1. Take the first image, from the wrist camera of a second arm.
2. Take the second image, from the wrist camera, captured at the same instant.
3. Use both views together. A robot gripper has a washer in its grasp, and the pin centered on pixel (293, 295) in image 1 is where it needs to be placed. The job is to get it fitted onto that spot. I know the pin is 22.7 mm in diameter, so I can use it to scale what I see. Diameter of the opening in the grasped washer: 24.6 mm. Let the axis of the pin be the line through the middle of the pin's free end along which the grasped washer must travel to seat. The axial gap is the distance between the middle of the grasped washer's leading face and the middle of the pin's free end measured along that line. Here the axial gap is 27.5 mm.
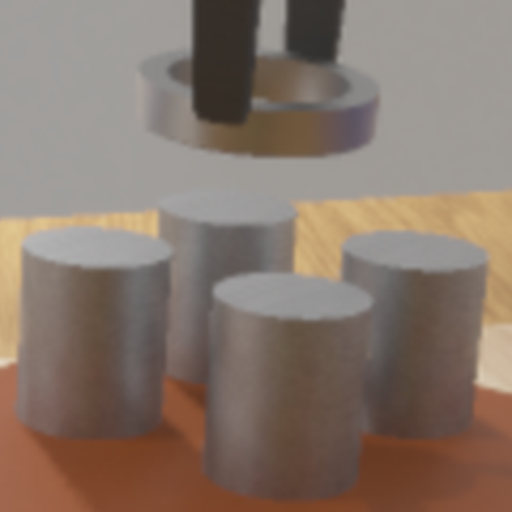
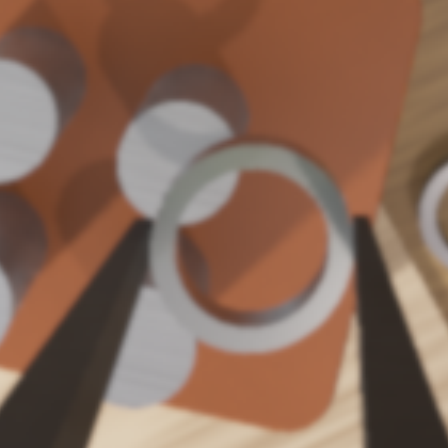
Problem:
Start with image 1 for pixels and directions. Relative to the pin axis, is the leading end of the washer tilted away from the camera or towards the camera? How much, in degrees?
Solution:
away, 3.3°

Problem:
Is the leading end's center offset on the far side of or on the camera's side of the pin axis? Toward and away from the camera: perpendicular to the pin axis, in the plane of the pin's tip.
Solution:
camera's side

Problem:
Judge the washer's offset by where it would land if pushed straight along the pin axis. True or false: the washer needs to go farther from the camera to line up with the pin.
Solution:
True

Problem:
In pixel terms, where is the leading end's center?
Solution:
(255, 123)

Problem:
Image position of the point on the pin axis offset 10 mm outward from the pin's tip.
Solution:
(298, 227)

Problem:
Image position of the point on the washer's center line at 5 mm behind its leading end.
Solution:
(258, 87)

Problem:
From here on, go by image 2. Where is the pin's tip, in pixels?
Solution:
(178, 163)

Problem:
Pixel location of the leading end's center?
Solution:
(253, 233)

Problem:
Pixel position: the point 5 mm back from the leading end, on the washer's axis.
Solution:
(252, 245)

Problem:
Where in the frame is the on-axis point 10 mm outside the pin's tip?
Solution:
(171, 182)

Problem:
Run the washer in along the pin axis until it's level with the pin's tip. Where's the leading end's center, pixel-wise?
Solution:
(263, 172)

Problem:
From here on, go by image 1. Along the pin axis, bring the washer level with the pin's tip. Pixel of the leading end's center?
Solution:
(241, 321)

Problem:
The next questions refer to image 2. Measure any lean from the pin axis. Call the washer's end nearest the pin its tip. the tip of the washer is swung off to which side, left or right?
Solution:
left

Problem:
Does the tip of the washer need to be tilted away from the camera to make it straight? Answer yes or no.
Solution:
no

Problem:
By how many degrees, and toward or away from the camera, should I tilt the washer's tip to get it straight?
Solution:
3.1 degrees, toward the camera.
